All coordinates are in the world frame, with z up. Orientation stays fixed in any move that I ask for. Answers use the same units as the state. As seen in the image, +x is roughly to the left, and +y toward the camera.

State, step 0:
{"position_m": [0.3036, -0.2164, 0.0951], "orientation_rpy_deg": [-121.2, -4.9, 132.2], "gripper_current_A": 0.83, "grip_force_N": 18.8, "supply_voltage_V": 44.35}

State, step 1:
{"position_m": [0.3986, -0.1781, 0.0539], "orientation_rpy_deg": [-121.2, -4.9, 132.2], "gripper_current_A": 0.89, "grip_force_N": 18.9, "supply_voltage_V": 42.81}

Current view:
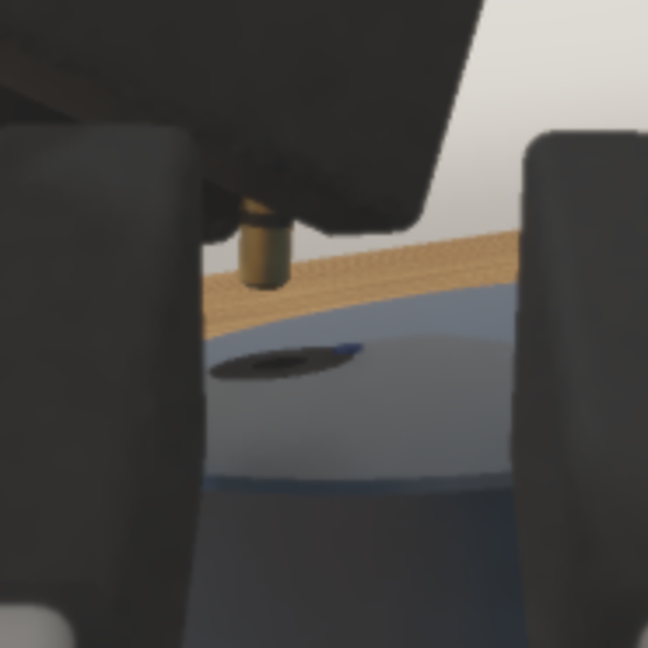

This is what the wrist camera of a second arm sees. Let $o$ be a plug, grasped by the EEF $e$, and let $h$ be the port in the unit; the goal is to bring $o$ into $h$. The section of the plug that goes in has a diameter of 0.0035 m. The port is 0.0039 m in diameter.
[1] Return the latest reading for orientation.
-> [-121.2, -4.9, 132.2]
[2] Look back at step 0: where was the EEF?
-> [0.3036, -0.2164, 0.0951]
